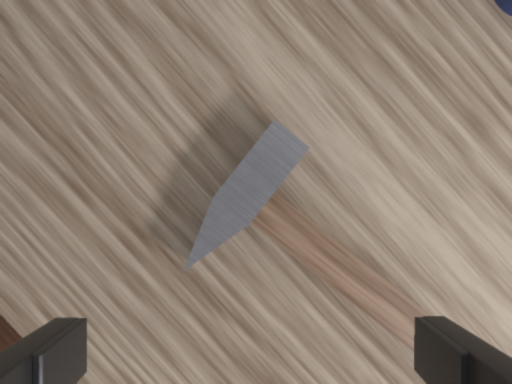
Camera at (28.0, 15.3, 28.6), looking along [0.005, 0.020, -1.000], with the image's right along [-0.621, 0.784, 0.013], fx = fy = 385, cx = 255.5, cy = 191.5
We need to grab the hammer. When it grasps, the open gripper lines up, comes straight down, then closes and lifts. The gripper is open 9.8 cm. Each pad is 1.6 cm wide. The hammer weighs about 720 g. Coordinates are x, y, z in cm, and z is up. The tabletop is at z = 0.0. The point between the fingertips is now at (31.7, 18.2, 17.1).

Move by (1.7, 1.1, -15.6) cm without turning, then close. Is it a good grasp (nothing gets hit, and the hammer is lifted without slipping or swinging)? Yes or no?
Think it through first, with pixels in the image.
Open fingertips: (179, 281) and (318, 281)
Their height above the table: 1.5 cm
Way in: a finger hits the hammer at (320, 272).
Answer: No

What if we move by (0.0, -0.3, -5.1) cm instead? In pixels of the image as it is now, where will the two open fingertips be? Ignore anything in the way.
(132, 292) and (359, 291)

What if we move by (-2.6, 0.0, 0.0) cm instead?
(141, 276) and (466, 276)
